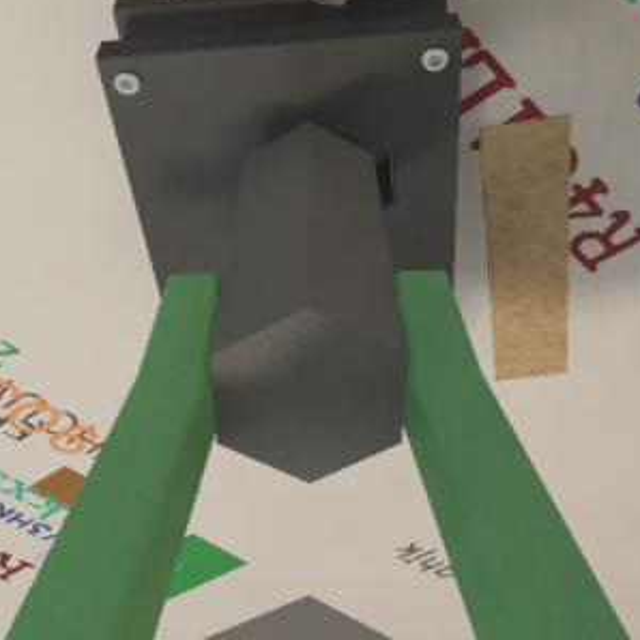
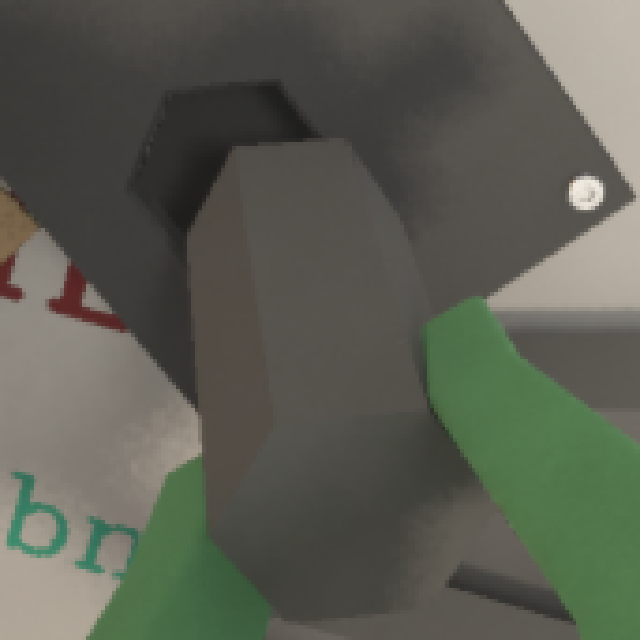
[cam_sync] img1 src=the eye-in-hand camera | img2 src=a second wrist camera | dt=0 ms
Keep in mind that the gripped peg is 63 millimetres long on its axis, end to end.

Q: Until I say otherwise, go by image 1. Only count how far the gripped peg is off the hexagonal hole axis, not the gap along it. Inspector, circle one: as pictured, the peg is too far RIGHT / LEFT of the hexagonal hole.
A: Left
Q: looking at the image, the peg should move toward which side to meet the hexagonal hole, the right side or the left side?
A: the right side
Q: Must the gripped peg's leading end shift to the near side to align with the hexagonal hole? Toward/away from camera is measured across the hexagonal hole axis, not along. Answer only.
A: No
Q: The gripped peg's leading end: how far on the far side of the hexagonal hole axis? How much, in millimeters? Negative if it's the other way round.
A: -8.2
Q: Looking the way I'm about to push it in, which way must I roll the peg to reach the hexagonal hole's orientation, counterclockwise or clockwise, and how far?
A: Counterclockwise, 4°.
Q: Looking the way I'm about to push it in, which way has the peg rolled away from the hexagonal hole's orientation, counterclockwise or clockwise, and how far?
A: Clockwise, 4°.
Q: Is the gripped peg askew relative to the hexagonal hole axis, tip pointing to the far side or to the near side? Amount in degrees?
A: Far side, 14°
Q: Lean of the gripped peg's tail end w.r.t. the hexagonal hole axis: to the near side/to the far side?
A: Near side
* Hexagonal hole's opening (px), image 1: (334, 183)
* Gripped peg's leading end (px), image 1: (309, 188)
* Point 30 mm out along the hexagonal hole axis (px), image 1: (341, 285)
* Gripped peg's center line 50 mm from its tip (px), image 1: (308, 342)
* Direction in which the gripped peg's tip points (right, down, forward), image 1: [0.02, -0.39, 0.92]
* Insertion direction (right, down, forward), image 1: [0.00, -0.60, 0.80]
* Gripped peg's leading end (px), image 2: (294, 228)
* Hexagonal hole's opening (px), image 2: (234, 179)
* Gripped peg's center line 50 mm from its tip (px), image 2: (340, 446)
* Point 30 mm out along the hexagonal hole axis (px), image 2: (213, 242)
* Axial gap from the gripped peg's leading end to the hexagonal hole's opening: 11.1 mm
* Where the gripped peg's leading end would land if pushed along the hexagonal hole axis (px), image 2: (298, 205)
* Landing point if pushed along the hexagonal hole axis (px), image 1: (308, 154)
